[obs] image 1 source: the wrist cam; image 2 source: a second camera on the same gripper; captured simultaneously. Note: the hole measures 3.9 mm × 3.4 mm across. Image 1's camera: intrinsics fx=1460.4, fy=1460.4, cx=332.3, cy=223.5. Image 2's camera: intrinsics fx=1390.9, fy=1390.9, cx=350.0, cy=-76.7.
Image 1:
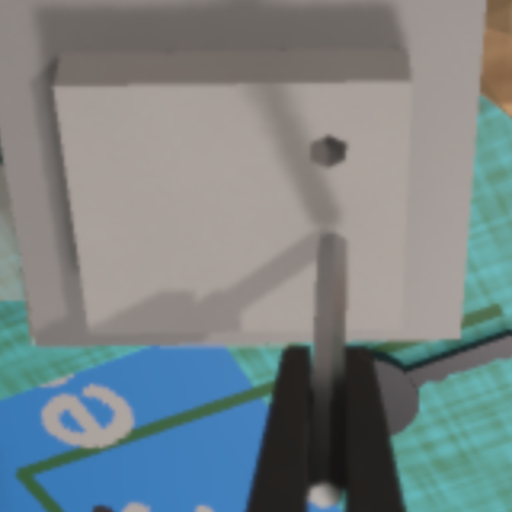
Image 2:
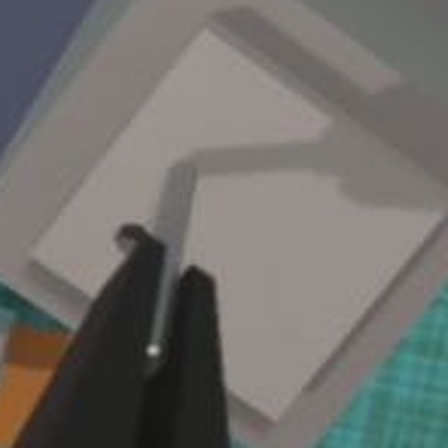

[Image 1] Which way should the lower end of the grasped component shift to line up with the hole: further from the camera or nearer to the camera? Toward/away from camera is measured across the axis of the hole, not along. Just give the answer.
nearer
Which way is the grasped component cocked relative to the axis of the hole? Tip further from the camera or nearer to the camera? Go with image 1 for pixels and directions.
further
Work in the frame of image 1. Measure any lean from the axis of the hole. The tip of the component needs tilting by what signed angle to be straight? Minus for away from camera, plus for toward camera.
+5°
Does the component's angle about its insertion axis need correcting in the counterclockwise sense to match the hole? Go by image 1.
Yes.
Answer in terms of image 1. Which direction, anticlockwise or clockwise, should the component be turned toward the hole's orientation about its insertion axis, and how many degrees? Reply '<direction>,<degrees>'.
anticlockwise,10
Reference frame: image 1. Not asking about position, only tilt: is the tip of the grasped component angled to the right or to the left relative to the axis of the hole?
right
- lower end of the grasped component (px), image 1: (332, 243)
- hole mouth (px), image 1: (328, 151)
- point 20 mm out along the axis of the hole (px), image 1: (334, 295)
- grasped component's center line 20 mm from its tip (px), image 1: (328, 378)
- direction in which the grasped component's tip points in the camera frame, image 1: [0.02, -0.57, 0.82]
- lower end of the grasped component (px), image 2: (183, 171)
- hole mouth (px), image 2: (131, 239)
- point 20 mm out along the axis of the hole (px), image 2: (106, 328)
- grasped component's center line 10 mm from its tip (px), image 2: (173, 218)
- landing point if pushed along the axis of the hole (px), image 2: (184, 165)
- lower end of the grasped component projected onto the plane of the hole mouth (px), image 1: (332, 232)
